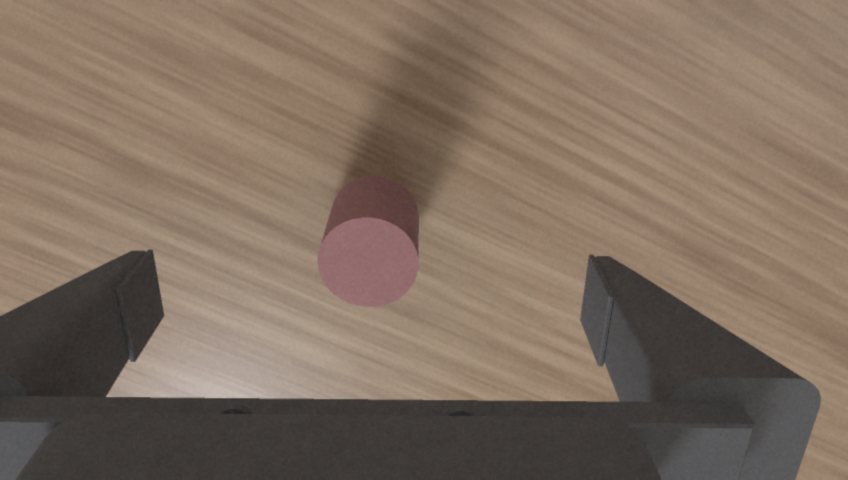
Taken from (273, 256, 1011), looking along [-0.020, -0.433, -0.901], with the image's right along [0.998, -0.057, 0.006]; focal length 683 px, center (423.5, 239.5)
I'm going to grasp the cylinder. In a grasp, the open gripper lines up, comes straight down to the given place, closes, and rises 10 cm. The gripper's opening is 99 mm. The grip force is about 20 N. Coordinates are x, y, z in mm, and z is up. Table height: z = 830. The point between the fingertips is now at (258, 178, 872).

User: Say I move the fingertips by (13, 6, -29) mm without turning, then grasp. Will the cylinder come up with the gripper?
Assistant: Yes

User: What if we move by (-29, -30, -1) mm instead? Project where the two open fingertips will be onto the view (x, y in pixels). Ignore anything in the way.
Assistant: (73, 392) and (464, 395)

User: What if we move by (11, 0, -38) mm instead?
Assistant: (243, 215) and (594, 219)

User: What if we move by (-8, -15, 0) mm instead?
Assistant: (140, 339) and (547, 343)

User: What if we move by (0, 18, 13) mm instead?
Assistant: (117, 236) and (601, 242)
